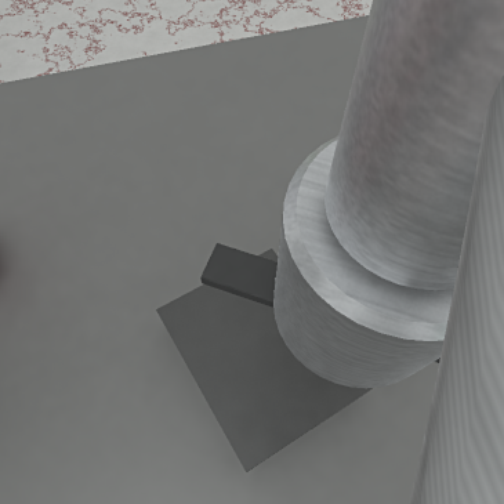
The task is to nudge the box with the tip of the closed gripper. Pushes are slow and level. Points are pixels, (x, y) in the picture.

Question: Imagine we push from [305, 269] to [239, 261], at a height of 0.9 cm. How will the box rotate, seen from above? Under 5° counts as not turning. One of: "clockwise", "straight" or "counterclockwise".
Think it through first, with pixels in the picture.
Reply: In the picture, it goes mostly left.
The center of mass is at [260, 353].
The push's line passes above the center of mass.
Pushing left, above the center of mass, turns it counterclockwise.
Answer: counterclockwise
